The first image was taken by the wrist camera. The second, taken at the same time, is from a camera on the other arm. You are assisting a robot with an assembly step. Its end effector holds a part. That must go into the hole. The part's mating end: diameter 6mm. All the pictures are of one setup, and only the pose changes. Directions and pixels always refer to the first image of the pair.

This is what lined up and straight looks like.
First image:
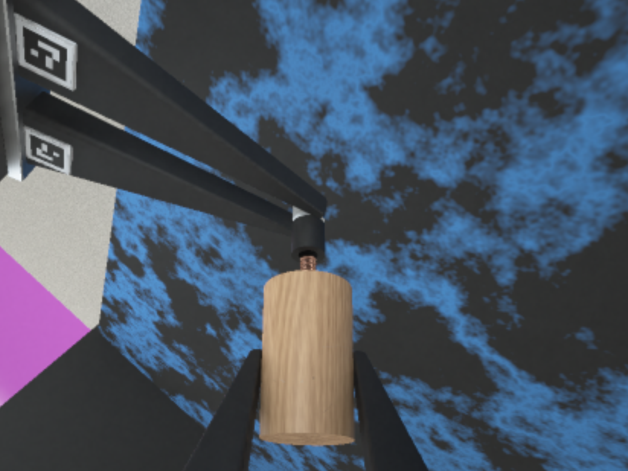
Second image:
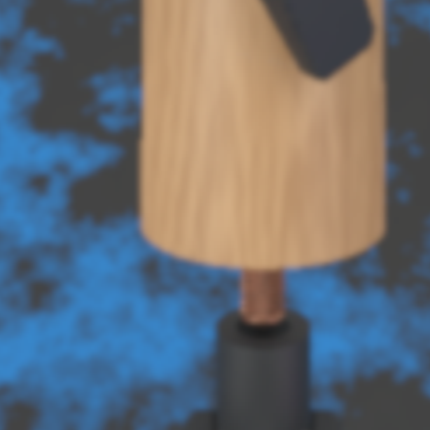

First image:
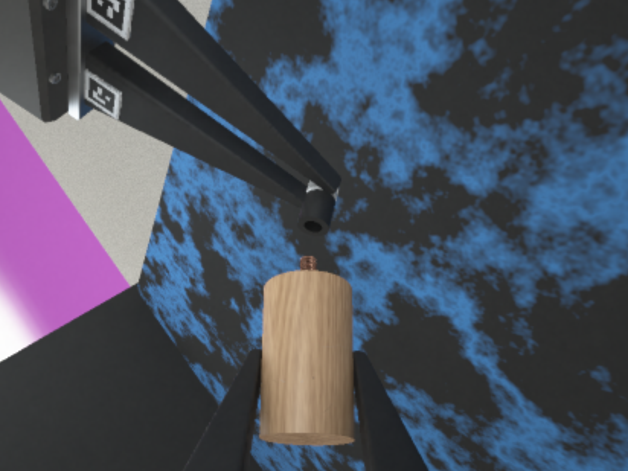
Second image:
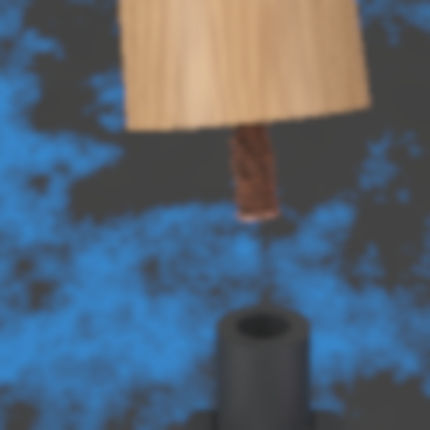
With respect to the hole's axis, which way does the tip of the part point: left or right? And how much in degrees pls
12° left
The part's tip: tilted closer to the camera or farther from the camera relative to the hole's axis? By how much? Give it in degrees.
1° farther
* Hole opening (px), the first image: [312, 226]

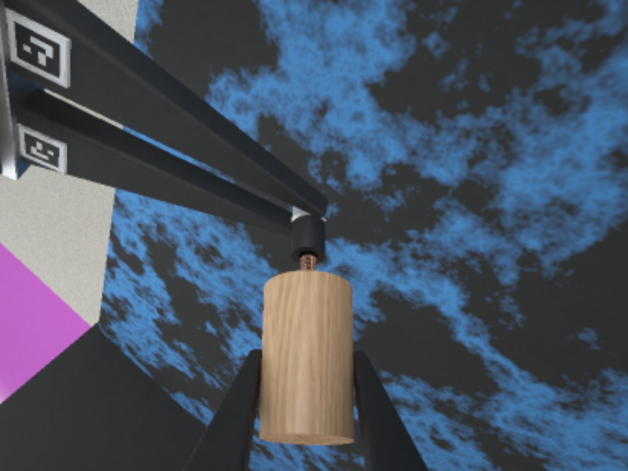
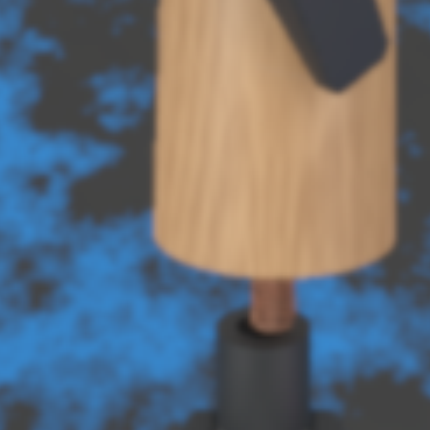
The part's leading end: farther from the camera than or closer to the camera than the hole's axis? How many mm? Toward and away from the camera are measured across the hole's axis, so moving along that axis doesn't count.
1.6 mm farther
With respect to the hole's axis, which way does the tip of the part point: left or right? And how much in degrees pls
0°
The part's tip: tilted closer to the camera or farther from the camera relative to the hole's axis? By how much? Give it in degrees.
1° closer
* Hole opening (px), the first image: [308, 256]

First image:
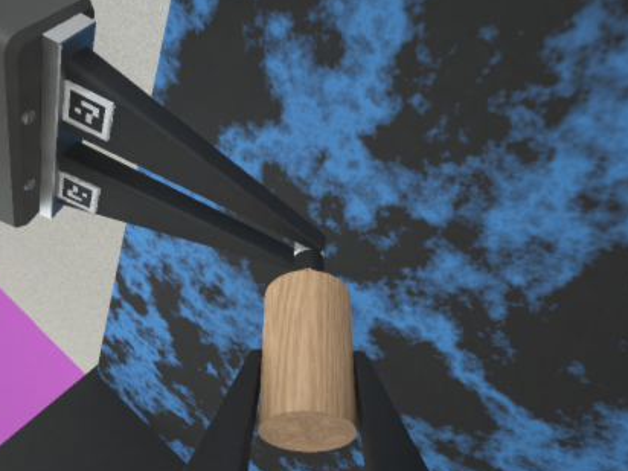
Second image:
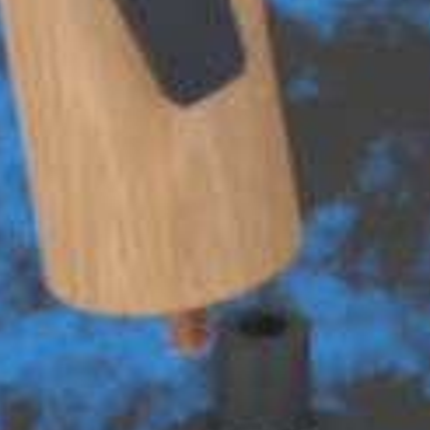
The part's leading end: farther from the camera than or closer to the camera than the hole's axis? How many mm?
10.9 mm closer
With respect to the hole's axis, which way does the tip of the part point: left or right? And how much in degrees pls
0°
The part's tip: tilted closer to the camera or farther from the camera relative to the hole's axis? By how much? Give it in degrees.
8° farther
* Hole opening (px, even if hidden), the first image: [308, 286]
